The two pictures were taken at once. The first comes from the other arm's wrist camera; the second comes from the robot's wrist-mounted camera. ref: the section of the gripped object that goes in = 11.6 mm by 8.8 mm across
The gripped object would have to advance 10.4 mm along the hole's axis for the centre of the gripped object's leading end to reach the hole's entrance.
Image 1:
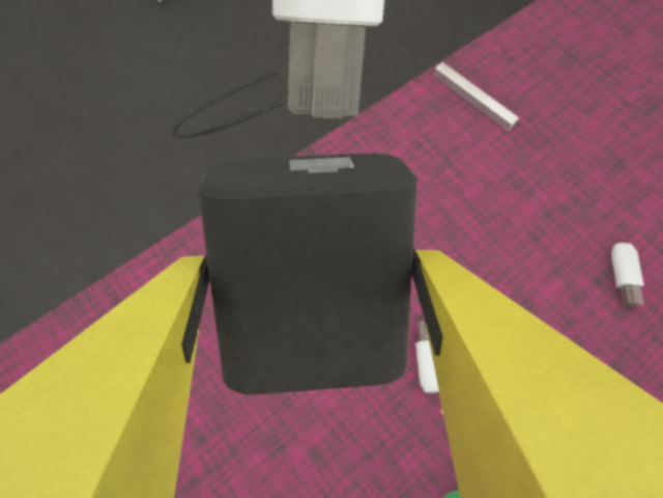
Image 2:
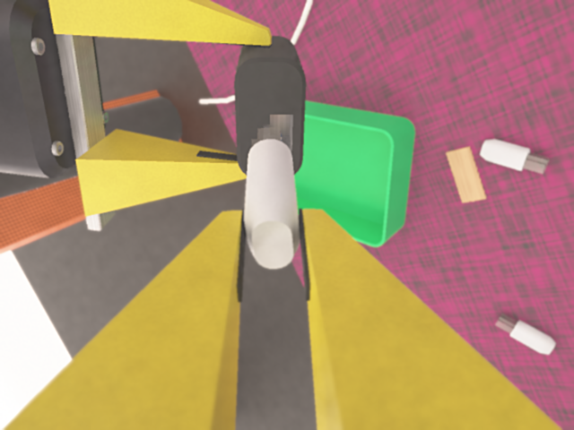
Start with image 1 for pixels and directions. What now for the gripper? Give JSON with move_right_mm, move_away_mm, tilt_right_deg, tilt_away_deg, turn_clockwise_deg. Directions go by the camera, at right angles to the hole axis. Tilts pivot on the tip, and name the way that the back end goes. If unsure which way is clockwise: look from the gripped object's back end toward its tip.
{"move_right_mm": -0.4, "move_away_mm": 3.5, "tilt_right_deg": -5, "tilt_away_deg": 0, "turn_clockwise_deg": 6}
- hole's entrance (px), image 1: (321, 163)
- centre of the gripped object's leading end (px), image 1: (322, 112)
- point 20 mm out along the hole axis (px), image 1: (318, 54)
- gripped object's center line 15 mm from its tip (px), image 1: (327, 21)
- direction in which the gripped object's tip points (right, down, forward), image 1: [-0.06, 0.90, 0.43]
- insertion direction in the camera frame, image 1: [0.03, 0.90, 0.43]
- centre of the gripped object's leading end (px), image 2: (270, 145)
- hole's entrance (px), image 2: (281, 132)
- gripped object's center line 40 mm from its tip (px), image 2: (272, 221)
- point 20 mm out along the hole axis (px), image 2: (283, 156)
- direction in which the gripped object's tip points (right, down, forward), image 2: [-0.02, -0.57, 0.82]
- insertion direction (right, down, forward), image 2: [-0.03, -0.50, 0.86]
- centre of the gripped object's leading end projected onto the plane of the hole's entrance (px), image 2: (270, 133)
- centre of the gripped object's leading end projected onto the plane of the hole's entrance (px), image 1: (323, 168)

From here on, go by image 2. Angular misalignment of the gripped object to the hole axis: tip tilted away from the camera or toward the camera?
toward
